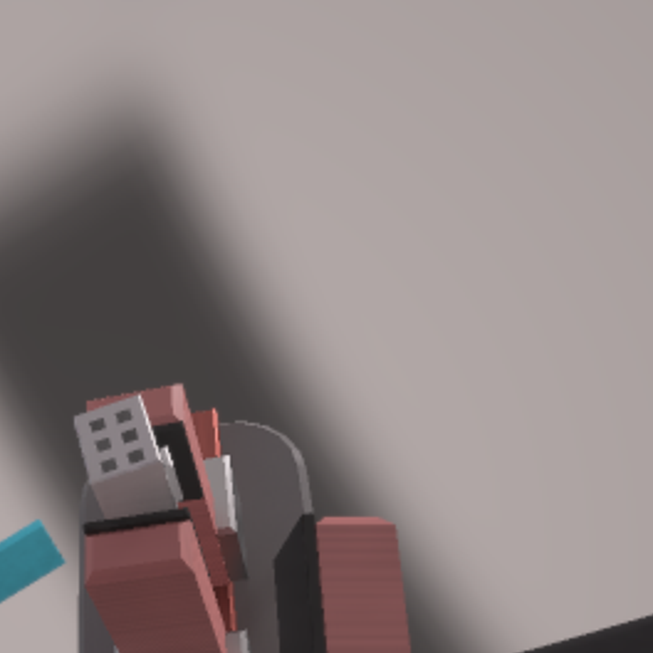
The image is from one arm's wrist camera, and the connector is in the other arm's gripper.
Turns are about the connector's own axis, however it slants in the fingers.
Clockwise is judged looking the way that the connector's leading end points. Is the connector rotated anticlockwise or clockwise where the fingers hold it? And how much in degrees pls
clockwise, 12 degrees
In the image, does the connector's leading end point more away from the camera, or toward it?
toward
